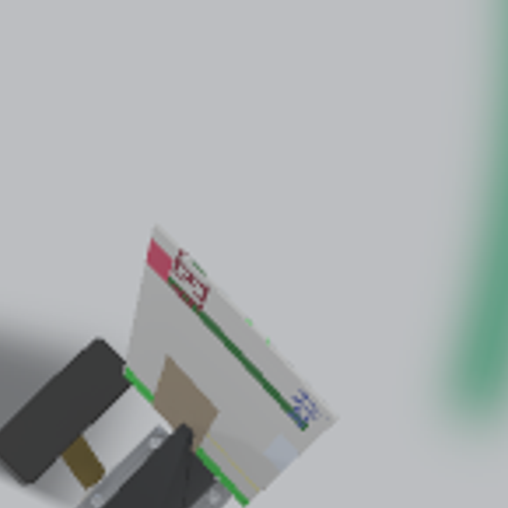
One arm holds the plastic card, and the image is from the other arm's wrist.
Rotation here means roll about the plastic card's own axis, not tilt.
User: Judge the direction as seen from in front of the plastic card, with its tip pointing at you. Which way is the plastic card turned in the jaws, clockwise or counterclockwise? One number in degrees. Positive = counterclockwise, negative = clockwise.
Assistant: -5
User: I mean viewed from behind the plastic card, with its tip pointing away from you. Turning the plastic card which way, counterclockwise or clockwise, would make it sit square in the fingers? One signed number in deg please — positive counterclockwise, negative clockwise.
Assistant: -5
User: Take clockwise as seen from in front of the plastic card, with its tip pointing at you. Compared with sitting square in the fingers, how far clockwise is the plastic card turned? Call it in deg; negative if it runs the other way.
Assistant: 5
